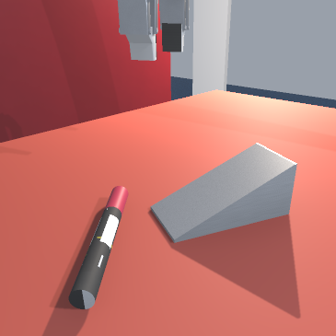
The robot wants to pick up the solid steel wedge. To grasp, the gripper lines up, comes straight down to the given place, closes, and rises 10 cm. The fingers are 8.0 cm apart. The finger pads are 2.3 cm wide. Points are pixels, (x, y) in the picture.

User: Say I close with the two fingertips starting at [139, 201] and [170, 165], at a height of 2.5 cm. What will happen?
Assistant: The fingers miss it, and close on air.
